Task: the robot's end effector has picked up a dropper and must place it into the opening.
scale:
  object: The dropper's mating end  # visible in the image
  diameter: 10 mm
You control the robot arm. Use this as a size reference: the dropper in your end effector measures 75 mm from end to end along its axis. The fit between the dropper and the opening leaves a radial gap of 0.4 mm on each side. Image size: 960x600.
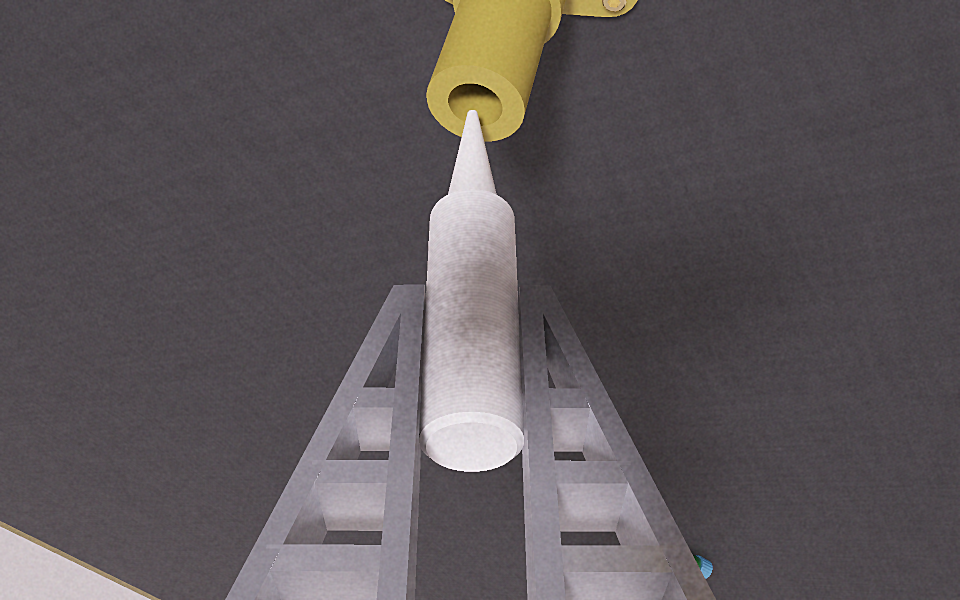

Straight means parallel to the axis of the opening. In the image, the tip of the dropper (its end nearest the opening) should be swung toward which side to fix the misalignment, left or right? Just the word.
right
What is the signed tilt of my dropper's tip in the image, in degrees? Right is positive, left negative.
-11°
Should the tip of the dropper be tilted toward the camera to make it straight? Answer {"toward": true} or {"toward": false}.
{"toward": true}
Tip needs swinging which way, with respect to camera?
Toward the camera.
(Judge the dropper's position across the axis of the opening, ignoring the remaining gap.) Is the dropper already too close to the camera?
No
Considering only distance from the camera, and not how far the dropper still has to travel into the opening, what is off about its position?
It is too far from the camera
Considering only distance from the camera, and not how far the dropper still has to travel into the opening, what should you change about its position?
Move it closer to the camera
